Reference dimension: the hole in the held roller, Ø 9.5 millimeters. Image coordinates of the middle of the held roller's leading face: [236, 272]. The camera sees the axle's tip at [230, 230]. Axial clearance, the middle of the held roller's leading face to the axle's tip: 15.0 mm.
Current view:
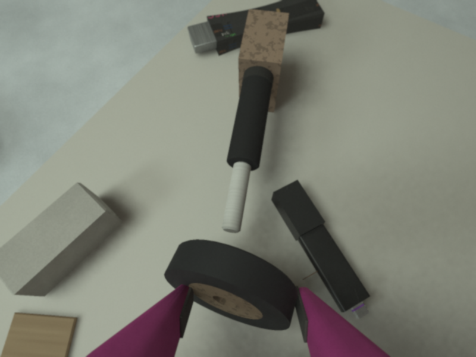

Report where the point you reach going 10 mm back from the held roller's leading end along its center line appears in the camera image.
[226, 297]

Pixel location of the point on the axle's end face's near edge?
[230, 229]

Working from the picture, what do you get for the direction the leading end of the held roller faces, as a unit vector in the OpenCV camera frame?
[0.35, -0.76, 0.55]

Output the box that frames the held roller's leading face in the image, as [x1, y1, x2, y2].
[178, 238, 298, 300]

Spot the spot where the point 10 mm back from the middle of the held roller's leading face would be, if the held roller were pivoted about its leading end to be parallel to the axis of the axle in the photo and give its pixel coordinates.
[231, 299]

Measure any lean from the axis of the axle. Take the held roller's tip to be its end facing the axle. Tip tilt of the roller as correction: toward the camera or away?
As correction, the tip should be tilted 12° toward the camera.

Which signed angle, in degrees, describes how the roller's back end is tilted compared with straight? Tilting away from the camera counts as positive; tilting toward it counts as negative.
-12°

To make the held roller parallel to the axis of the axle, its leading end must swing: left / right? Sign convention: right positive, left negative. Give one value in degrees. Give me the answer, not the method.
-12

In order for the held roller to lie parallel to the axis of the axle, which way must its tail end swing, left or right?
Right
